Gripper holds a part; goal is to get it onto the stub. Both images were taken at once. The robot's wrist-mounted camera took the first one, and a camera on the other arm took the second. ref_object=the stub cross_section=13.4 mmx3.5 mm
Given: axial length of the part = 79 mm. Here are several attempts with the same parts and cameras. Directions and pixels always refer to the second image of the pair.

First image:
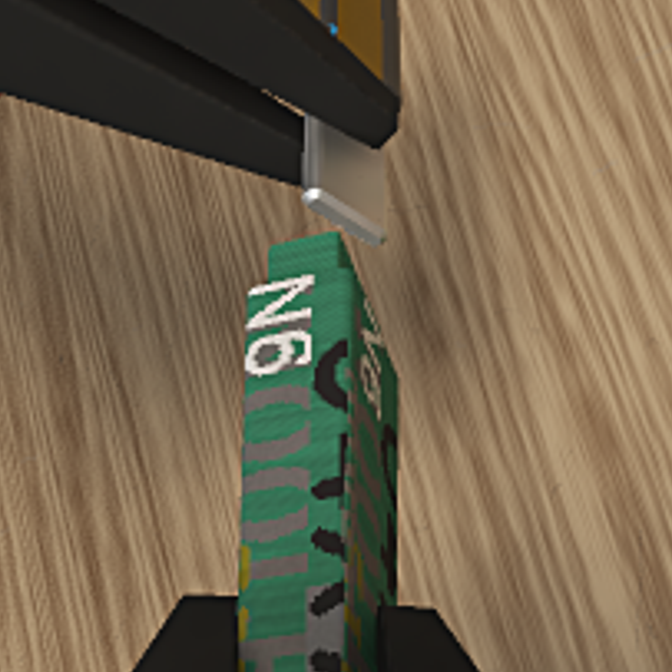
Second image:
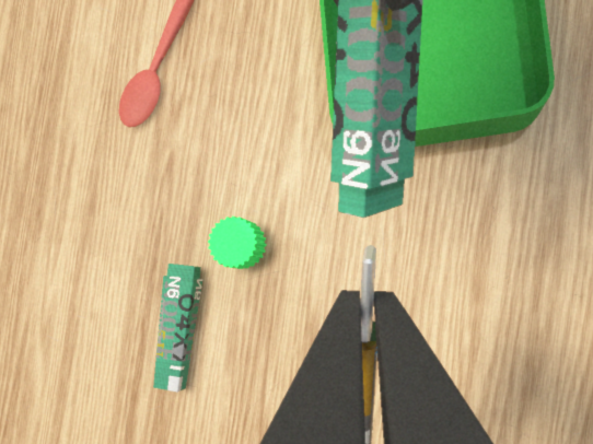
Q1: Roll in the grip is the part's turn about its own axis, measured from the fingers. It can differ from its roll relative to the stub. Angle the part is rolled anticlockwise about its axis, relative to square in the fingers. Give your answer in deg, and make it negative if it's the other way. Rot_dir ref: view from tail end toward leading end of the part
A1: +21.9
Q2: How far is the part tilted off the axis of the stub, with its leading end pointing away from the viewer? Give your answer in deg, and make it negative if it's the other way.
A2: 0.0
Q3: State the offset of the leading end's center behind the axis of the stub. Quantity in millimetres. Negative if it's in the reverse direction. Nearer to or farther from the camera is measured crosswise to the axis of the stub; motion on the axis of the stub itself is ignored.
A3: -2.8
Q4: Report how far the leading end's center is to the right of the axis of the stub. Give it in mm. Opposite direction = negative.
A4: -0.1
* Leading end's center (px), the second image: [371, 208]
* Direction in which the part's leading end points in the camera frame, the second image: [-0.02, 0.93, 0.37]

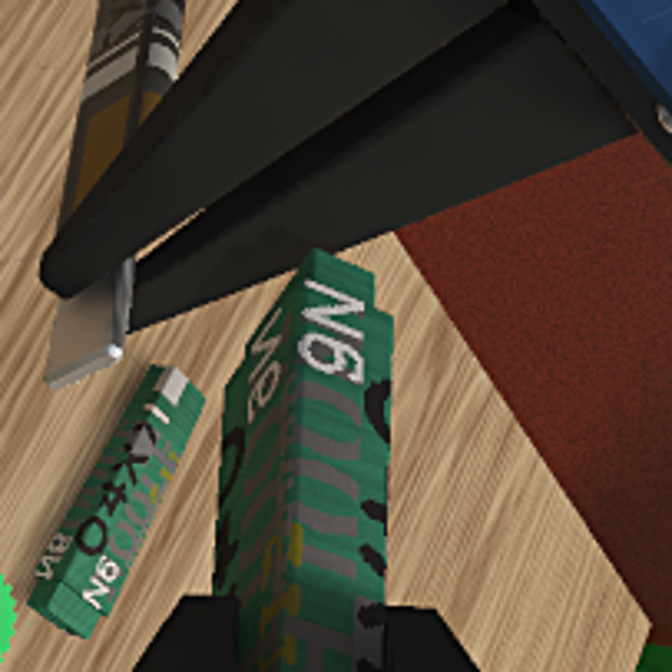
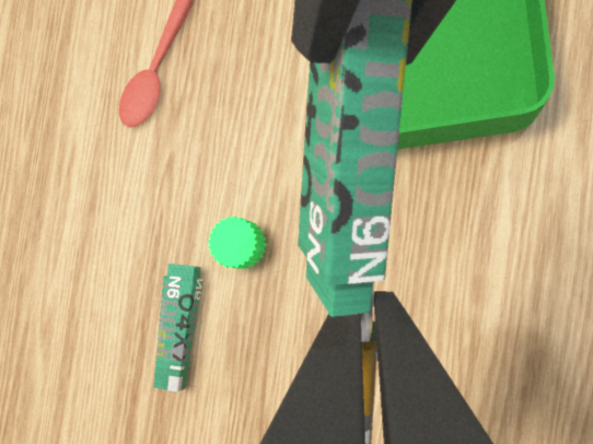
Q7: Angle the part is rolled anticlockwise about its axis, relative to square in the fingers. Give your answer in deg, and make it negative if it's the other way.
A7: -24.1
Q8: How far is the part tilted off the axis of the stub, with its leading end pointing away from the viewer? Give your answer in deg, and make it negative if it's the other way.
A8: +1.9
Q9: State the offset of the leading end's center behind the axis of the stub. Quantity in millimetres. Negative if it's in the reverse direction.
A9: -33.2
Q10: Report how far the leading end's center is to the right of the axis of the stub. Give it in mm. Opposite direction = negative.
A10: -8.0
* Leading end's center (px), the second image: [335, 294]
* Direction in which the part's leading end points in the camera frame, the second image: [-0.07, 0.91, 0.40]
